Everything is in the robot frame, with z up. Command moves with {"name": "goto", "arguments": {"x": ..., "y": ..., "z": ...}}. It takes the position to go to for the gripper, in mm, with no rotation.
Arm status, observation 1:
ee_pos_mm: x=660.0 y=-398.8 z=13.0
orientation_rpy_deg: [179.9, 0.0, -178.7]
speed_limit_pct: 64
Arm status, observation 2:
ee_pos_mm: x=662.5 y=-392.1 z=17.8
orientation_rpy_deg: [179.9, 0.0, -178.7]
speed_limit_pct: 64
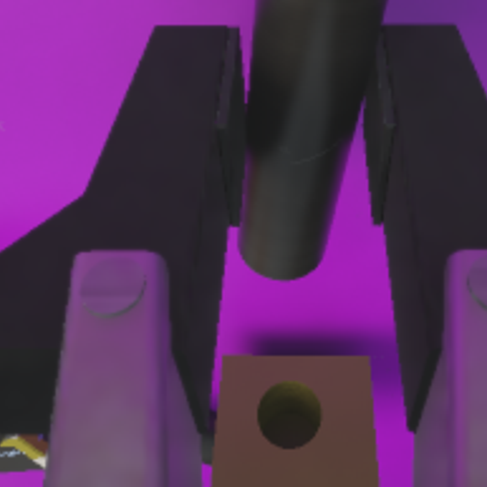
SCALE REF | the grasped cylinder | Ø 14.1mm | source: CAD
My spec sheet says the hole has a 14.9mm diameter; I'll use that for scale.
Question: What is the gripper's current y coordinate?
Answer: -392.1
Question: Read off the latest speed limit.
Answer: 64%
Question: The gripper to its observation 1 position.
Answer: {"name": "goto", "arguments": {"x": 660.0, "y": -398.8, "z": 13.0}}
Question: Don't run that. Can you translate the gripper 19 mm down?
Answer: {"name": "goto", "arguments": {"x": 662.5, "y": -392.1, "z": -1.2}}
